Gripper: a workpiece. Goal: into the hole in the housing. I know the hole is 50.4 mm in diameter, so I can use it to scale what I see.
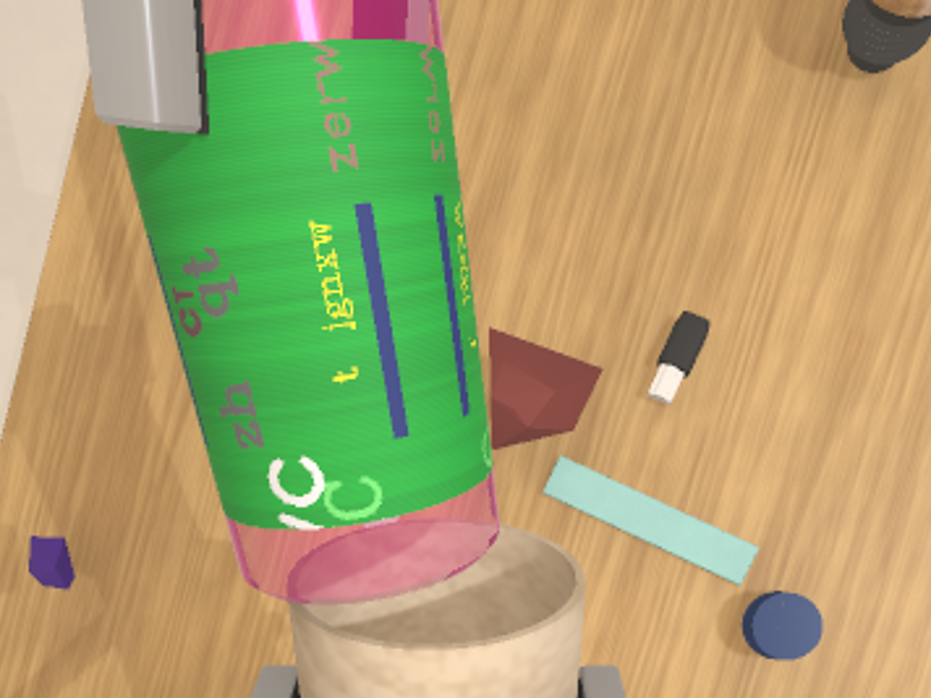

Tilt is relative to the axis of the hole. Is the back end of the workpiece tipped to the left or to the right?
left

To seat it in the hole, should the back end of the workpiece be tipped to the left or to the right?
right

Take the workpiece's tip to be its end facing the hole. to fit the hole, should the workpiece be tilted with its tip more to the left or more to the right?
left

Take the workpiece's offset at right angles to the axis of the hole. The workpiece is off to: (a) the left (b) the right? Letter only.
a

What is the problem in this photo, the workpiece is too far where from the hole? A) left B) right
A

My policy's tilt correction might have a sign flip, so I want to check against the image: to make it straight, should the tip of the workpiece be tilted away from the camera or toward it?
The tip should be tilted away from the camera.
